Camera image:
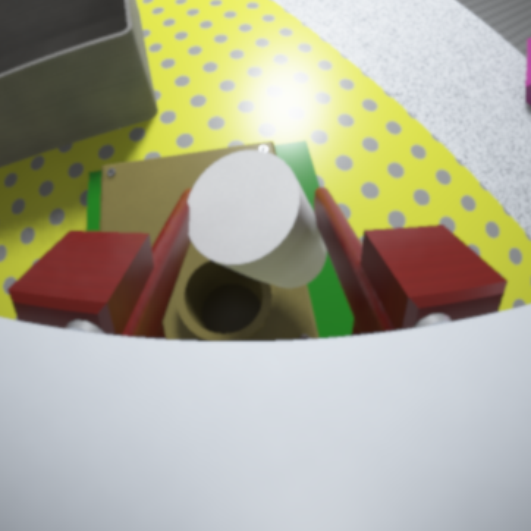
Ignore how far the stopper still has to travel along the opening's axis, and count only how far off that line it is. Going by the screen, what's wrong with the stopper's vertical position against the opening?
It's high
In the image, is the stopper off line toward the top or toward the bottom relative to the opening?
Toward the top
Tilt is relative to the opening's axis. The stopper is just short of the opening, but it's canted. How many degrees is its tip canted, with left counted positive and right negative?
-21°
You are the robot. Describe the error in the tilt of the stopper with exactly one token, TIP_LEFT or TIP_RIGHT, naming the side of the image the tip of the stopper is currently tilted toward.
TIP_RIGHT
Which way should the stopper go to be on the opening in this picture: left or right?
left
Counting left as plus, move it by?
23 mm
